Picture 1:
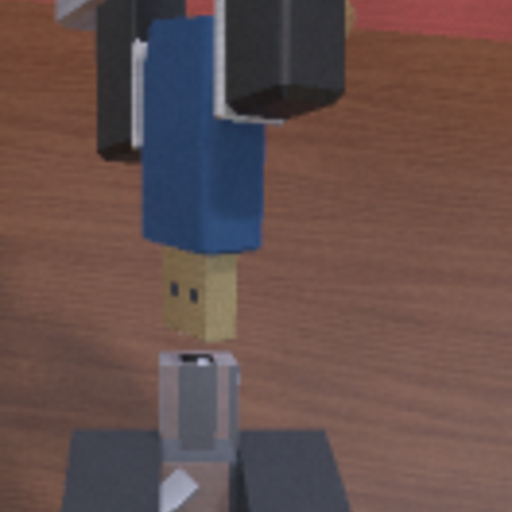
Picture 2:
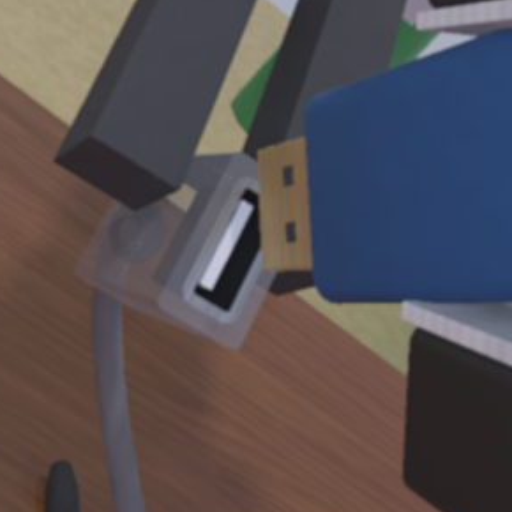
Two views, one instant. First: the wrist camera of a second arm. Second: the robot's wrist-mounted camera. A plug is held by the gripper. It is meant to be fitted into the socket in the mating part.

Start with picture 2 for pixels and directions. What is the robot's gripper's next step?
Tilt the plug's back end 8 degrees down in the image and 3 degrees toward the camera, pivoting on its leading end. Roll it 28 degrees clockwise, as seen from its back end. Shift the plug 4.4 mm down in the image and 2.0 mm toward the camera. Then guide it straight in.
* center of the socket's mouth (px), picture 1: (197, 359)
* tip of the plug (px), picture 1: (198, 332)
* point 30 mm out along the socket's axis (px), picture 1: (198, 142)
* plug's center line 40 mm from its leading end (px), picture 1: (203, 24)
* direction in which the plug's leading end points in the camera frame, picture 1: [0.00, 0.97, 0.26]
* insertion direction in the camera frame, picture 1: [0.00, 0.99, 0.12]
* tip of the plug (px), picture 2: (277, 209)
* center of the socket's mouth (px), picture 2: (237, 249)
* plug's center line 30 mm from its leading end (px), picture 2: (497, 170)
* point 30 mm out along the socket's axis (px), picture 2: (415, 280)
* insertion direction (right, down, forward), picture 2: [-0.43, 0.11, 0.90]
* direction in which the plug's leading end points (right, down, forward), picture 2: [-0.48, 0.23, 0.85]
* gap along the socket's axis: 4.2 mm
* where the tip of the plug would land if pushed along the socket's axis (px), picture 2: (258, 208)
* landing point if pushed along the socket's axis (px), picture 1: (197, 362)

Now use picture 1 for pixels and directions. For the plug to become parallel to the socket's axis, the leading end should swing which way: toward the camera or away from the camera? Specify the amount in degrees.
toward, 8 degrees

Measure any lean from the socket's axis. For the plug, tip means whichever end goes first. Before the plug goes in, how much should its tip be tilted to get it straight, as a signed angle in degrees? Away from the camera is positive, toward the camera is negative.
-8°
